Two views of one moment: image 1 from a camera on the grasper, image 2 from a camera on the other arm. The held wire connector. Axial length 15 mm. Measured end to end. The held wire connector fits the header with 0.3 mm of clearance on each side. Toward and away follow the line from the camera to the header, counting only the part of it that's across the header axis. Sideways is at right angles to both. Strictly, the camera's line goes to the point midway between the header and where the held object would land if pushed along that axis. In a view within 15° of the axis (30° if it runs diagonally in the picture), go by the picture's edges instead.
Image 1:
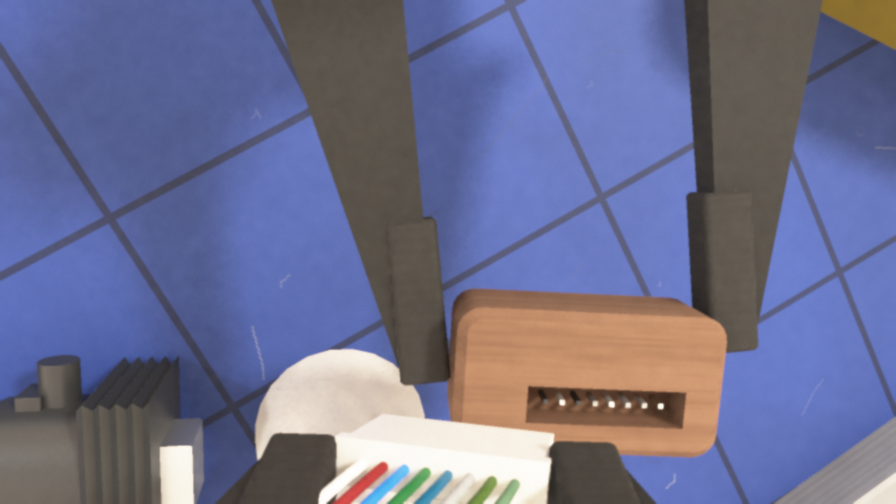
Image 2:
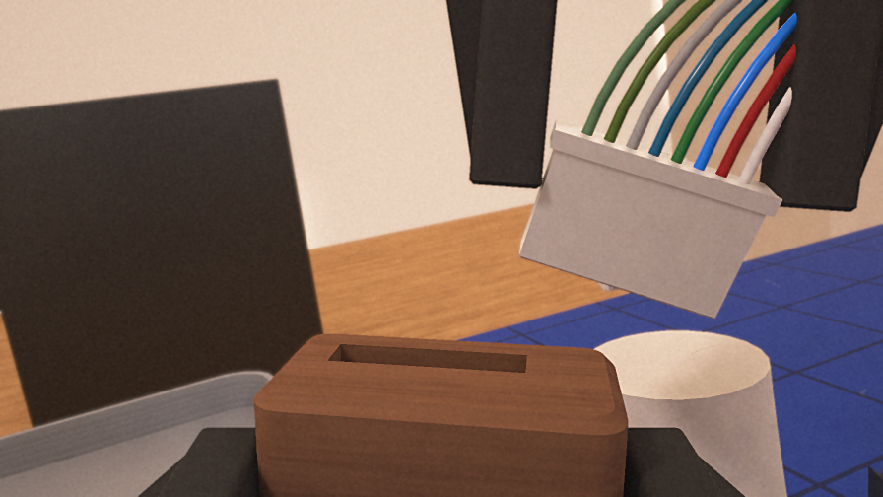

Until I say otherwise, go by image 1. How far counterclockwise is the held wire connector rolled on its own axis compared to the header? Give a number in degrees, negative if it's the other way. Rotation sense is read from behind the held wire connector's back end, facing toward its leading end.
0.5
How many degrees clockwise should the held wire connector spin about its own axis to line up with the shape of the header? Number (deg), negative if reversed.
0.5
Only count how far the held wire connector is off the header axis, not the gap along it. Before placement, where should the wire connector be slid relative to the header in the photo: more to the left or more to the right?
It should be slid more to the right.
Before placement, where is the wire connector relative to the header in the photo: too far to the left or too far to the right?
It's too far to the left.
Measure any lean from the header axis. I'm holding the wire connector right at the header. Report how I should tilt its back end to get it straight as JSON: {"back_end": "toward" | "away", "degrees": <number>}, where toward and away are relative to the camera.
{"back_end": "away", "degrees": 15.5}
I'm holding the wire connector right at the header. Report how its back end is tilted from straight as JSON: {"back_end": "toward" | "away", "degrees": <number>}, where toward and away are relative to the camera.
{"back_end": "toward", "degrees": 15.5}
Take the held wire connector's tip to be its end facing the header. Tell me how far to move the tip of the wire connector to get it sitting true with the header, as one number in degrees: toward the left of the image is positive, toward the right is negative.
10.4°
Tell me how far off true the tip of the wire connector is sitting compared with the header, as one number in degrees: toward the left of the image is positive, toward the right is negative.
-10.4°
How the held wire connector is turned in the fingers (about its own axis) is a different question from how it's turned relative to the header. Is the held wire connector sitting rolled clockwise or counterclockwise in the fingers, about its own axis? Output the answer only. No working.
Clockwise
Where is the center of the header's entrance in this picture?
(606, 407)
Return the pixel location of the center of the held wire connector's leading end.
(465, 441)
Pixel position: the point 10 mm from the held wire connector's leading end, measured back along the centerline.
(447, 461)
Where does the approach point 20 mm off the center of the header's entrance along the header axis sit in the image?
(650, 467)
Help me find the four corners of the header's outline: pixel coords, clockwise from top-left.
(528, 386), (686, 392), (682, 428), (525, 423)
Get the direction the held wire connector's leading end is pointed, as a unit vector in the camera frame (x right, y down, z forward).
[0.23, 0.03, 0.97]
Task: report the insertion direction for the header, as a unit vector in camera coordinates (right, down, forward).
[-0.05, -0.14, 0.99]
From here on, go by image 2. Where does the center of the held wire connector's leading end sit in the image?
(614, 279)
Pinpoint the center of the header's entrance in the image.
(428, 357)
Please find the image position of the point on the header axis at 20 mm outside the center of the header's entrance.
(428, 194)
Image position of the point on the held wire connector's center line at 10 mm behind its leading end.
(646, 201)
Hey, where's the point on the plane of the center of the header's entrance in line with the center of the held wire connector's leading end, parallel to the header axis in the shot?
(608, 363)
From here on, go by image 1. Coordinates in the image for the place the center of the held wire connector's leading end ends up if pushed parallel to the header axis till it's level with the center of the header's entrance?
(460, 413)
